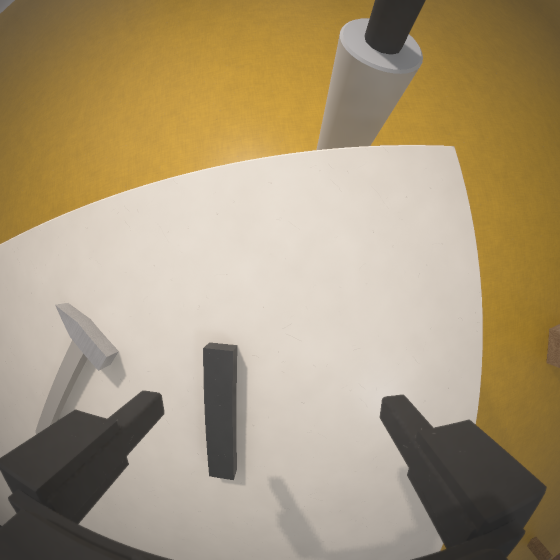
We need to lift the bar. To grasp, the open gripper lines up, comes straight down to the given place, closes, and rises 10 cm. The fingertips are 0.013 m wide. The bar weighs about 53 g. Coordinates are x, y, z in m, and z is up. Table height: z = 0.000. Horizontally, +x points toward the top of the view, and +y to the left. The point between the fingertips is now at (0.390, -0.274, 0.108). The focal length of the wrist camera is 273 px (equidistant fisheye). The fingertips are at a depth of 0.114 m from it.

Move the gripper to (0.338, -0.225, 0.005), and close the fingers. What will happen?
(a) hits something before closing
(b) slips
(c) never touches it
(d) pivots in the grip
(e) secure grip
e
